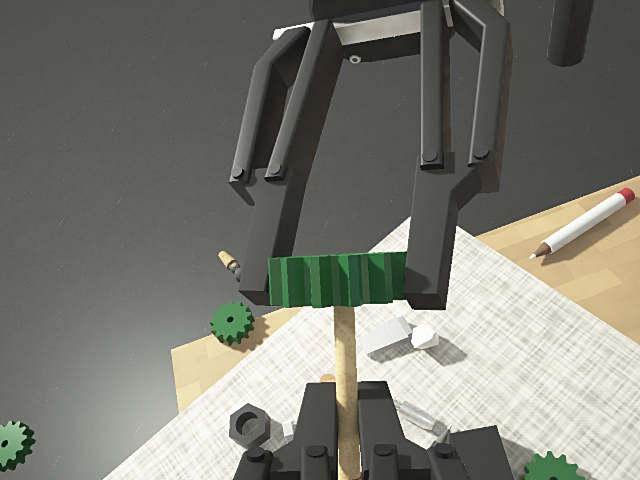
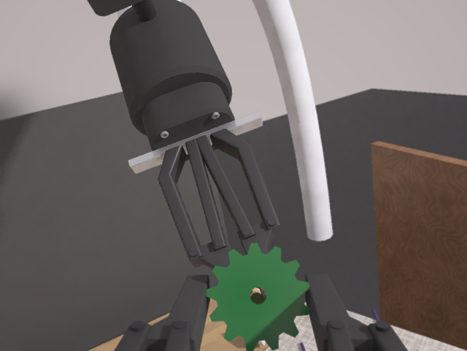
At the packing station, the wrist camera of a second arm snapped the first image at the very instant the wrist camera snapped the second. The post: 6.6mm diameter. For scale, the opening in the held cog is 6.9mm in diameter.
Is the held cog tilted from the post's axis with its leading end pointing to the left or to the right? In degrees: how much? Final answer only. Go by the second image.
Left, 1°
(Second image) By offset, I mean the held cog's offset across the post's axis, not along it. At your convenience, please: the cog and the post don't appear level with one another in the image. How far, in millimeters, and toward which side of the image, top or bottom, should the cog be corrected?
Toward the bottom, 2.2 mm
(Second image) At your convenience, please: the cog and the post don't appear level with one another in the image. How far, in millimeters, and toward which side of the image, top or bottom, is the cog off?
Toward the top, 2.2 mm
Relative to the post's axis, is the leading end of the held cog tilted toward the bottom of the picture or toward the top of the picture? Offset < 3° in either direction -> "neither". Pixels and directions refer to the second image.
neither
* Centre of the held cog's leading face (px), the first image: (340, 299)
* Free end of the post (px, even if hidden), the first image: (343, 303)
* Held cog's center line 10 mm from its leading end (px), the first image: (339, 267)
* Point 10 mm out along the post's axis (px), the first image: (342, 271)
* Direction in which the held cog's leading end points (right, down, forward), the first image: [0.05, 1.00, -0.02]
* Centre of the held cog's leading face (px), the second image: (257, 295)
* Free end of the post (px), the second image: (257, 300)
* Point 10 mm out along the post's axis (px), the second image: (257, 300)
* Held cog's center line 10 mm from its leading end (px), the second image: (257, 295)
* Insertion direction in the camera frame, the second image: [0.04, 0.27, 0.96]
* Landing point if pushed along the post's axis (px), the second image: (257, 295)
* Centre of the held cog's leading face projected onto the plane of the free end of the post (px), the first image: (341, 304)
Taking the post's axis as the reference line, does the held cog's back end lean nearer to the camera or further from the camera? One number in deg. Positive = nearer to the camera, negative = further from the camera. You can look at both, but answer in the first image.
0
